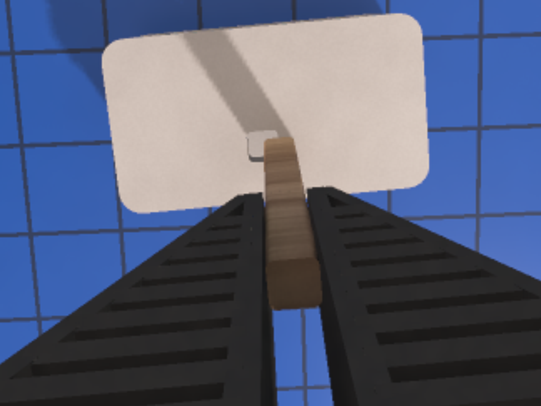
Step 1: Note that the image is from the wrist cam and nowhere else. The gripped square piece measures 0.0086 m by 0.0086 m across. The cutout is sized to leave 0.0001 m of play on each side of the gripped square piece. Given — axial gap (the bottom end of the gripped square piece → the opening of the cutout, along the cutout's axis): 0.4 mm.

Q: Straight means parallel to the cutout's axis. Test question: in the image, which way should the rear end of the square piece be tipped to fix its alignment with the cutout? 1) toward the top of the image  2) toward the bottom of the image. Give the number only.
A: 1
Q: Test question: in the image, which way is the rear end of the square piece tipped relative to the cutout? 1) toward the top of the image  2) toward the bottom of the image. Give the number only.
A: 2
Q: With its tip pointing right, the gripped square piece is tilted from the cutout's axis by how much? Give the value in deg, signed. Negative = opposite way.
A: 0
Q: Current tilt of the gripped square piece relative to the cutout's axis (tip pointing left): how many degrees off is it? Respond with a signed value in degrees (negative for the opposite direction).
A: 0
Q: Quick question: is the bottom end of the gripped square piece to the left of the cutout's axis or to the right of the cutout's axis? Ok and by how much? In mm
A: Right, 4.7 mm
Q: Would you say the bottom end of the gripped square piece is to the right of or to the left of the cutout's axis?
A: Right
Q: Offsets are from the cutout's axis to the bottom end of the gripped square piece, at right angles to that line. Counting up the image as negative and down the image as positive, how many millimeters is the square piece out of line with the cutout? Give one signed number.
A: +1.7 mm
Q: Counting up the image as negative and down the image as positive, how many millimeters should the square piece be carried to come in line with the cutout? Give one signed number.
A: -1.7 mm
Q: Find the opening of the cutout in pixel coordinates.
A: (263, 146)
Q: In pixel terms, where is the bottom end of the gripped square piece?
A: (279, 152)
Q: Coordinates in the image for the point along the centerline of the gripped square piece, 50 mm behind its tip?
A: (286, 211)
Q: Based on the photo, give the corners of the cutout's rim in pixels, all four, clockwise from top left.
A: (246, 132), (277, 129), (280, 160), (249, 163)
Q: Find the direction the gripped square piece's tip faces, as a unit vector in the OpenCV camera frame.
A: [-0.02, -0.22, 0.98]
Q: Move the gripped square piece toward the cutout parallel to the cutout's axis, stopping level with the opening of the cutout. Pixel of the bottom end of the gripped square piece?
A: (279, 152)
